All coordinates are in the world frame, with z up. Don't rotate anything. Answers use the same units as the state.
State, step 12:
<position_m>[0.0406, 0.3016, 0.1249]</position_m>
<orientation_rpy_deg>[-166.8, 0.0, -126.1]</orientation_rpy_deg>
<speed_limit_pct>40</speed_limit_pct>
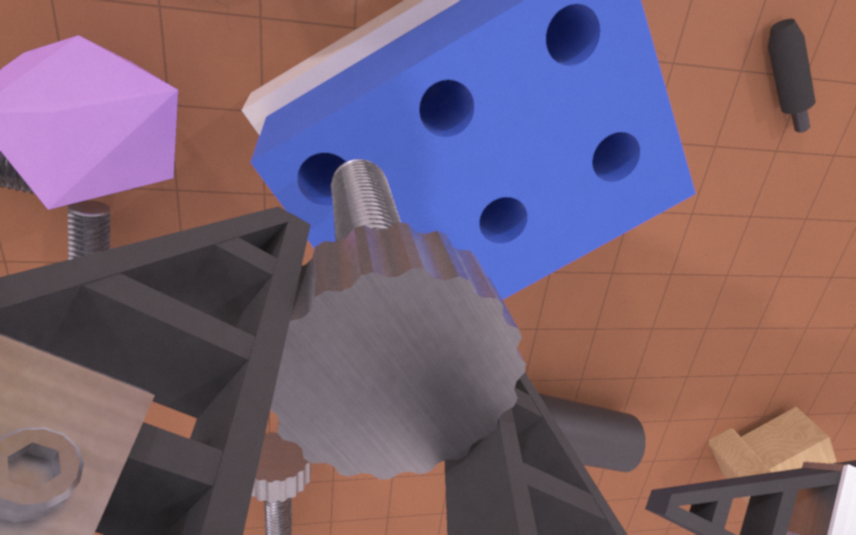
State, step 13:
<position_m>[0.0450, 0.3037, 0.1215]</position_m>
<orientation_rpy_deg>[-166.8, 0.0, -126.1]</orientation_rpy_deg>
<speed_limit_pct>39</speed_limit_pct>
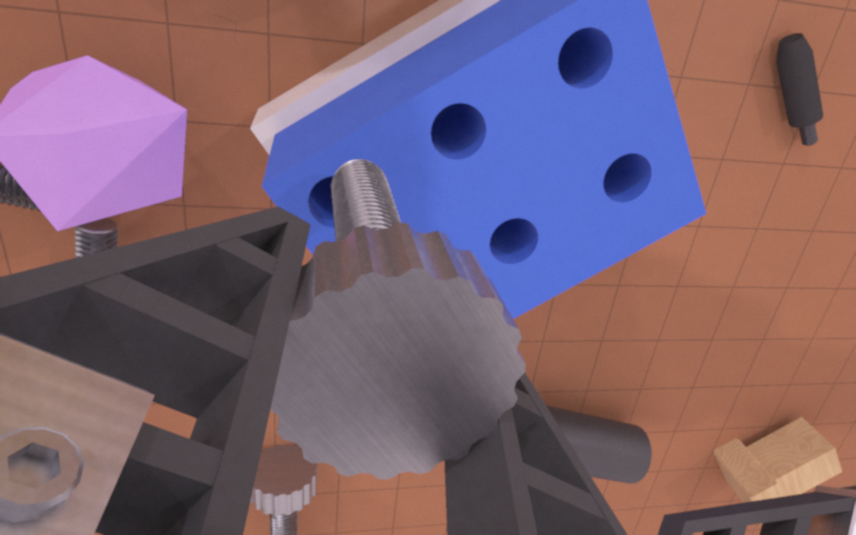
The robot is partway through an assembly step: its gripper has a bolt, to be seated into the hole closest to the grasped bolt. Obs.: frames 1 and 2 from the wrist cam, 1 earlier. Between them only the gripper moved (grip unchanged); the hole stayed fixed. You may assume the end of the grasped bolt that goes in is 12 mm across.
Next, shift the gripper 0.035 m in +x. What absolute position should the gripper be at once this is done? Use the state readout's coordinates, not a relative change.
[0.0800, 0.3037, 0.1215]
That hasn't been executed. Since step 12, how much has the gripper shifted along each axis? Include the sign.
[0.0044, 0.0021, -0.0034]
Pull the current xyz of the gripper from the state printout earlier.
[0.0450, 0.3037, 0.1215]
